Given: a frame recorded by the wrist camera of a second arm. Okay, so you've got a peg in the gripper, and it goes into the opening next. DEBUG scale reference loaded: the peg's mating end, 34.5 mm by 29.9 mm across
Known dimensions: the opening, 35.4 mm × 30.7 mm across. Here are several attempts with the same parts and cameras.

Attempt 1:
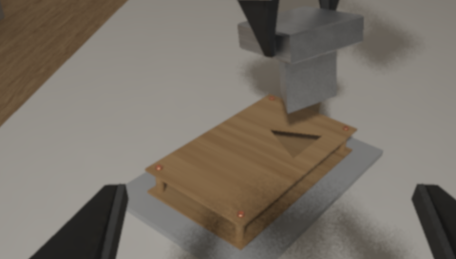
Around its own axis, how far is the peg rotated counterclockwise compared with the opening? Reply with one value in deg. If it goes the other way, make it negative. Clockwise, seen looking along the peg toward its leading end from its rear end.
-19
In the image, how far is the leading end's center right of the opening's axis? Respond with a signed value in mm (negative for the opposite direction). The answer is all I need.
0.3
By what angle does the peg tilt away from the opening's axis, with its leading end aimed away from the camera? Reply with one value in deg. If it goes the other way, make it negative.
-6
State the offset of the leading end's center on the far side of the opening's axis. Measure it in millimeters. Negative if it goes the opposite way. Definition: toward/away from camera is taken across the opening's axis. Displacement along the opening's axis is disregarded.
-2.3
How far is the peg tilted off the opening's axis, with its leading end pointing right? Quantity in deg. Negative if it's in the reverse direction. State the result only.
10
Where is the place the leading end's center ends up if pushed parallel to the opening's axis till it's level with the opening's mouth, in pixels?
(295, 141)
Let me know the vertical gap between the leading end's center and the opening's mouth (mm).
28.1 mm

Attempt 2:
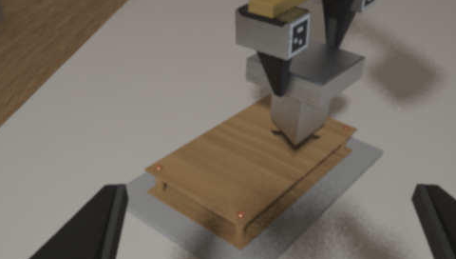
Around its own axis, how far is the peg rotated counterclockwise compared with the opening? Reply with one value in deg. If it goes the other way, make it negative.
0
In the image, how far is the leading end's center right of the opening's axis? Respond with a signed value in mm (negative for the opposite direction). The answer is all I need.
-0.1
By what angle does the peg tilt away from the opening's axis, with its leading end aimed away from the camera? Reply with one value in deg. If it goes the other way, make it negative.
0
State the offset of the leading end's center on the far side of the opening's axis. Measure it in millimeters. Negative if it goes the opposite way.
0.0
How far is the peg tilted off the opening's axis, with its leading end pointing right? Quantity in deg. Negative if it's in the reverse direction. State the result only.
0
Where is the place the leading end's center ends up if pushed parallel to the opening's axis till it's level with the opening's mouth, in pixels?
(295, 139)
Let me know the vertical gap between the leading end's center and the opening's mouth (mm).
8.5 mm

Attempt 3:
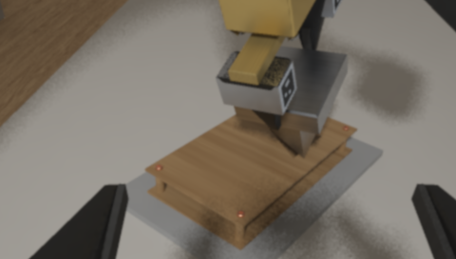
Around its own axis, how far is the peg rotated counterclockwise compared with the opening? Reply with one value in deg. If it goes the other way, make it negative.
12
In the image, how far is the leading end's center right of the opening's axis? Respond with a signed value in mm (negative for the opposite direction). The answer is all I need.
1.4
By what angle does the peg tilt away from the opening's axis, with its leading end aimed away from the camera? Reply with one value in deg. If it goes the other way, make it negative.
18
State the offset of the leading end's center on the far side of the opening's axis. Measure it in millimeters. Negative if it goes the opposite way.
-2.1
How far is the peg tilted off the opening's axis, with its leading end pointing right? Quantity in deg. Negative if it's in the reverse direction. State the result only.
11
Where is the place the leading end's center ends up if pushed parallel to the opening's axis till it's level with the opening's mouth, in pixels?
(297, 141)
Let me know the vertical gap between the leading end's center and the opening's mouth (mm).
6.0 mm
